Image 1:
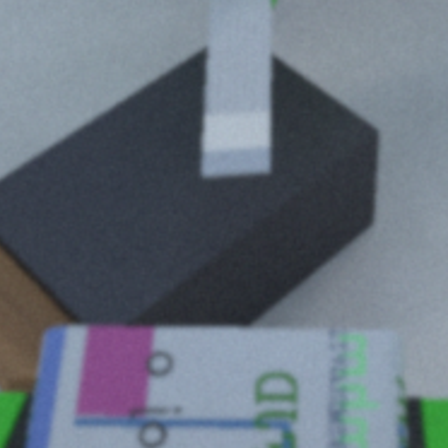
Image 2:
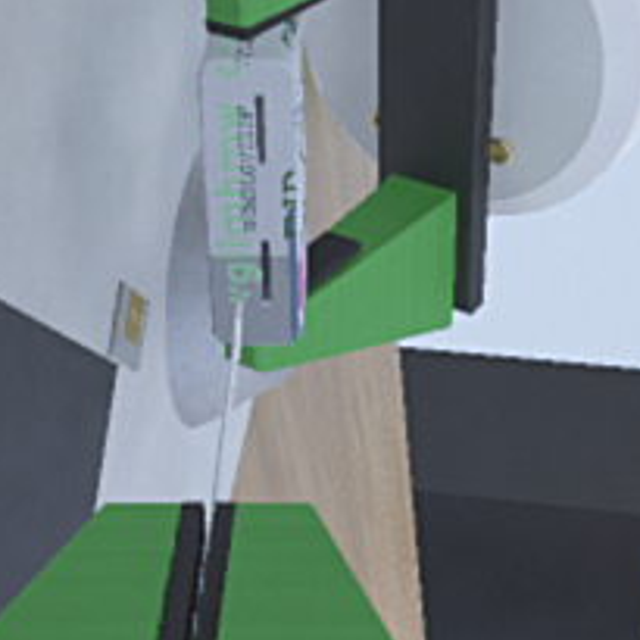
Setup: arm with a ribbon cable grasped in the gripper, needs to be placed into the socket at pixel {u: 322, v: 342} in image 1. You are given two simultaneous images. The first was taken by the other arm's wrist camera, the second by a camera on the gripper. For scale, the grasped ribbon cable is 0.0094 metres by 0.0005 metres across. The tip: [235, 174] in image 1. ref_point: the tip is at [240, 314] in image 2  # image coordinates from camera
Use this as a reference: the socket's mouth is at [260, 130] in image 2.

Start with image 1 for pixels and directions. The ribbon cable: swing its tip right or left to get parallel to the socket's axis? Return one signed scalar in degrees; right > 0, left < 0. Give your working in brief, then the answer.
Tip at [235, 174]
30 mm back along its center line: [240, 6]
If it were straight, that would be at [247, 6]
The difference has a component of 7.1 px left
At about 6.5 px/mm, that's 7.1 / 6.5 = 1.1 mm
Its back end leans asin(1.1 / 30) = 2° that way, so its tip points right
So: -2
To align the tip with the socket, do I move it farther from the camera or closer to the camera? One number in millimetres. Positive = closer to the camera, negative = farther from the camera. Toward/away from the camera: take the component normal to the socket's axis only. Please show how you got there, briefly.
Image 1: tip at [235, 174], socket at [322, 342]
Image 2: tip at [240, 314], socket at [260, 130]
Let g be the gap along the axis, d the offset away from image 1's camera, and s the offset to the right in image 1
s ≈ -12.3 mm
In image 1 it looks 22.7 mm out along the axis: 0.93 g - 0.37 d - 0.02 s = 22.7
In image 2 it looks 0.8 mm across the axis (right is positive): -0.97 d - 0.23 s = 0.8
Solving: g = 25.0 mm, d = 2.1 mm
So: +2.1
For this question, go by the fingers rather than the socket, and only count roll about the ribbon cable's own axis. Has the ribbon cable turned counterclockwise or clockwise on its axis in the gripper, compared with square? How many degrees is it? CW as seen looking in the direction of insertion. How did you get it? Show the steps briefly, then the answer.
Across its tip, its midline runs from [202, 176] to [269, 171]
Square in the fingers, that would run from [202, 175] to [269, 173]
So it's rolled about 6° clockwise
So: 6 degrees clockwise
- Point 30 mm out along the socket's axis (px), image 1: [325, 139]
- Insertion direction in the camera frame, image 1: [-0.02, 0.83, -0.55]
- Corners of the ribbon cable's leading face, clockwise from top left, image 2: [240, 281], [244, 282], [240, 345], [235, 345]
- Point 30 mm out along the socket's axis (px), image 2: [243, 246]
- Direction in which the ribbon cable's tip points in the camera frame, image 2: [0.03, -0.49, 0.87]
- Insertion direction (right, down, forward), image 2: [0.03, -0.46, 0.89]
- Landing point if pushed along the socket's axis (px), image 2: [254, 212]
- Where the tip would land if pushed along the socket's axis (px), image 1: [224, 345]
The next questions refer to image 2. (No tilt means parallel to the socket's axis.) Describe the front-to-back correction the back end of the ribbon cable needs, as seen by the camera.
Leaning toward the camera
